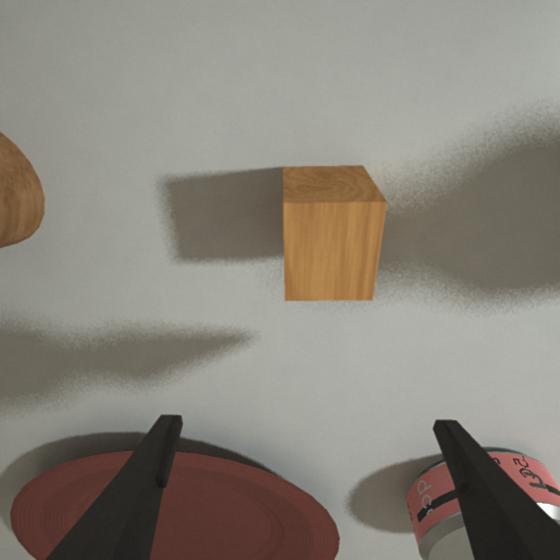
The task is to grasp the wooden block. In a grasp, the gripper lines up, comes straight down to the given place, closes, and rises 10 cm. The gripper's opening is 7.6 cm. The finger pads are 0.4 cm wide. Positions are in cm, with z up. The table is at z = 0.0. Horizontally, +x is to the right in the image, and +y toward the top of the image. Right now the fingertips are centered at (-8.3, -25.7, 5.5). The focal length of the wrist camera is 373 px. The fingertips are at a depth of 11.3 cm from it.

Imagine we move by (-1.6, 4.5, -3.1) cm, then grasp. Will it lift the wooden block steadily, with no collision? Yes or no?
Yes

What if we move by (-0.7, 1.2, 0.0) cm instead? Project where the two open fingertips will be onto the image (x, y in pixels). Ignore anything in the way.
(152, 391) and (417, 396)

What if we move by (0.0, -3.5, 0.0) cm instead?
(196, 483) and (411, 487)

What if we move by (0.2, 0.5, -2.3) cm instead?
(201, 352) and (419, 356)

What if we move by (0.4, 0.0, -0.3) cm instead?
(197, 411) and (443, 416)

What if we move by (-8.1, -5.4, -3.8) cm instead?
(44, 423) and (207, 426)
